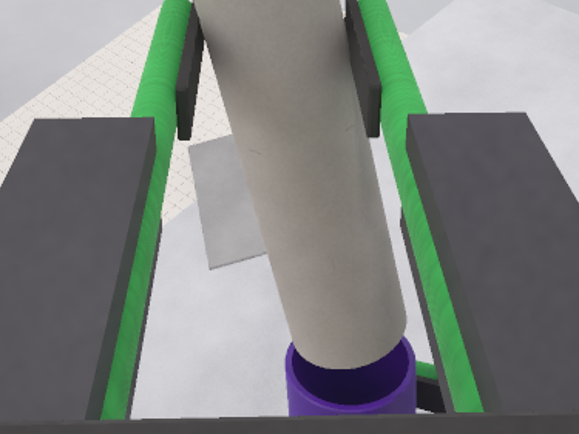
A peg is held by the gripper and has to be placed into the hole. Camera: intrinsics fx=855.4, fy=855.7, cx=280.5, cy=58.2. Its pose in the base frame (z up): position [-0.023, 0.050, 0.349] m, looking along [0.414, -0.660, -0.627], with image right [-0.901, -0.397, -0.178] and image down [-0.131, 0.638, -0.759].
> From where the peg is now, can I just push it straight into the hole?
Not yet. Tilt the peg's rear end 9° right, pivoting on its tip. Then guide it straight in.
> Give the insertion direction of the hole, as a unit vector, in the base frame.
[0.00, 0.27, -0.96]
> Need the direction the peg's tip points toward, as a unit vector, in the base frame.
[-0.14, 0.20, -0.97]
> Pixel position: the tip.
(348, 324)
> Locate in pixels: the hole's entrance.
(350, 359)
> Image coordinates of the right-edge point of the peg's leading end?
(406, 316)
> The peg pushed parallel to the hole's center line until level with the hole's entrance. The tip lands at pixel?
(350, 359)
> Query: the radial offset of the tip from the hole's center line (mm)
0.0 mm
